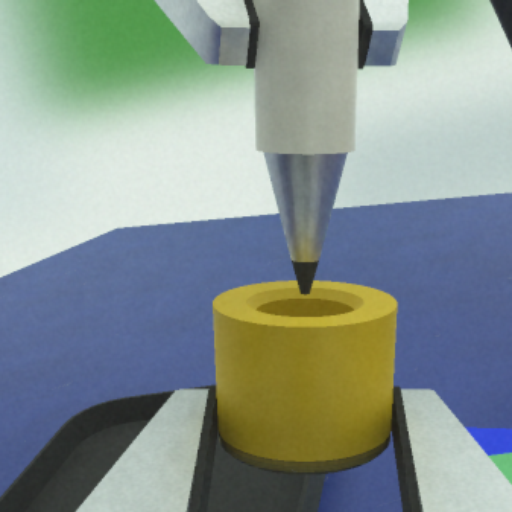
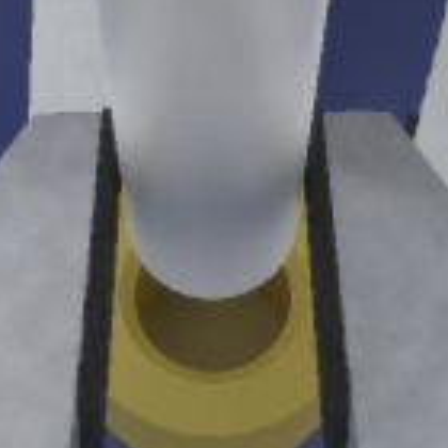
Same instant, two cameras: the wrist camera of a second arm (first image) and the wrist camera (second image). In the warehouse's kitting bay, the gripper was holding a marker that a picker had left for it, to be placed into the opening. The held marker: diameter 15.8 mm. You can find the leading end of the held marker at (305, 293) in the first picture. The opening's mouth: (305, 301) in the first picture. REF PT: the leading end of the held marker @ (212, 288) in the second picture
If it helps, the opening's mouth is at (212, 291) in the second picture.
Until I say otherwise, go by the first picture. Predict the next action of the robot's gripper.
It's lined up and straight, so slide it straight in.
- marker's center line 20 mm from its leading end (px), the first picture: (305, 168)
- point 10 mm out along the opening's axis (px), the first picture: (305, 241)
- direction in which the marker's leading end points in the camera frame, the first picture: [-0.01, 0.91, 0.42]
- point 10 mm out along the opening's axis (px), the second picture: (212, 263)
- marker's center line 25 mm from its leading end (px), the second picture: (212, 209)
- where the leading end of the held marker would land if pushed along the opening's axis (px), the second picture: (212, 291)
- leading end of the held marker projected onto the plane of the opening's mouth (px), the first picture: (305, 301)
